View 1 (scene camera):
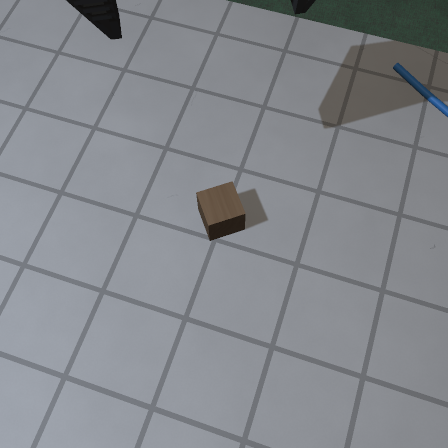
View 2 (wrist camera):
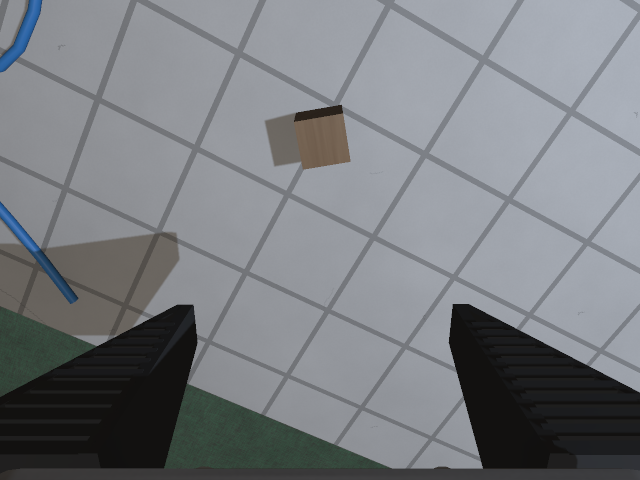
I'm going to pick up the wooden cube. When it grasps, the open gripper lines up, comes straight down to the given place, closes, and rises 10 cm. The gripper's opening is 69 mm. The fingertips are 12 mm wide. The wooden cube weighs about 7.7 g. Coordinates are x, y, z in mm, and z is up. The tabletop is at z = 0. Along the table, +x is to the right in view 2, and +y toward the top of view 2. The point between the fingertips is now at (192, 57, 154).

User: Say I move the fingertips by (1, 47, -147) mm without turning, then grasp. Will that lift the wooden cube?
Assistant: No.

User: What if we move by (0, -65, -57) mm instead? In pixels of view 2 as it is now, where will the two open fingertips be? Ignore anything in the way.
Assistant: (238, 385) and (406, 385)

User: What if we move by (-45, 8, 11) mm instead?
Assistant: (1, 319) and (280, 319)

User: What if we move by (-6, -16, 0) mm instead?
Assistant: (181, 373) and (425, 373)

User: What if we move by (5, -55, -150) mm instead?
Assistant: (270, 264) and (393, 264)

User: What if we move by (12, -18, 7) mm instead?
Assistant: (241, 393) and (495, 393)
